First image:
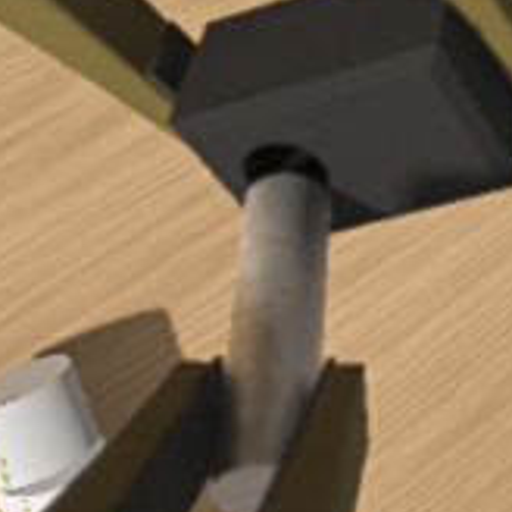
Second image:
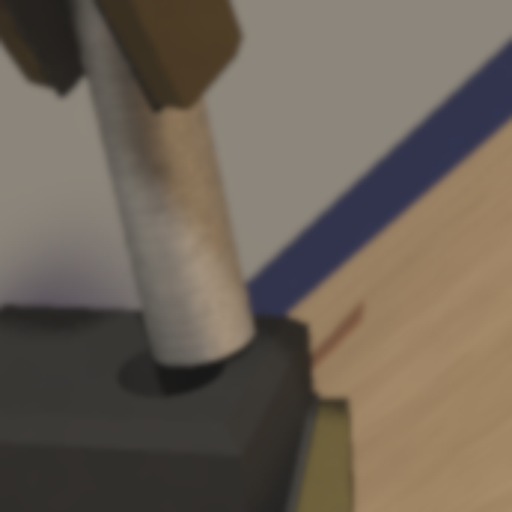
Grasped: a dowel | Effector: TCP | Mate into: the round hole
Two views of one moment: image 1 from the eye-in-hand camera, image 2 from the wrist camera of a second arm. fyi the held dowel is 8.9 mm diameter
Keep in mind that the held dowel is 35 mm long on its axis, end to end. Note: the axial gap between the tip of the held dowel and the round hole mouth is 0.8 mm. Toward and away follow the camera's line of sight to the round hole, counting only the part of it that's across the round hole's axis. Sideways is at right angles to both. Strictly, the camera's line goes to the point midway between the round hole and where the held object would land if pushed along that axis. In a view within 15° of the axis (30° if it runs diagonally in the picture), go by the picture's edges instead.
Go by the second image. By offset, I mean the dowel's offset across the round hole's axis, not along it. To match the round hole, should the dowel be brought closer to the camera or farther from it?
Closer
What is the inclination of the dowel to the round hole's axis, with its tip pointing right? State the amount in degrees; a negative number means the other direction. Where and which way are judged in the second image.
6
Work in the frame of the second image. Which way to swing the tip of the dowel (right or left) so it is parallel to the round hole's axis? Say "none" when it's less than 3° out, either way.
Left
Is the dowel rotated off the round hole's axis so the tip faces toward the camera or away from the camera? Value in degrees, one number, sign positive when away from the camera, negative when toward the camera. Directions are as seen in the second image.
-5
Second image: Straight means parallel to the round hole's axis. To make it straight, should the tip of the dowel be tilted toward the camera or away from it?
The tip should be tilted 5° away from the camera.
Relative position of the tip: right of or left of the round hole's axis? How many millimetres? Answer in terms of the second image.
Right, 2.9 mm
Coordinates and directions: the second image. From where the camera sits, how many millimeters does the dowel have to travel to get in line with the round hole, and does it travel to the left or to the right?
2.9 mm, to the left
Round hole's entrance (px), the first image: [285, 173]
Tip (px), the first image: [288, 203]
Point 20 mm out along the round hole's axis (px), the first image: [242, 326]
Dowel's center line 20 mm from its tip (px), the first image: [275, 355]
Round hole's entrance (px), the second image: [172, 368]
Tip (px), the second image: [203, 341]
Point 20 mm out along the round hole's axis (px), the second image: [147, 148]
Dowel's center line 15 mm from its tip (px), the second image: [167, 181]
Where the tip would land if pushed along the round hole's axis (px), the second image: [204, 348]
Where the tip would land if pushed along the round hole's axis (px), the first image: [290, 198]
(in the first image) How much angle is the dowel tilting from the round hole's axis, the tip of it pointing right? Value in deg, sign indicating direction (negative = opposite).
-7
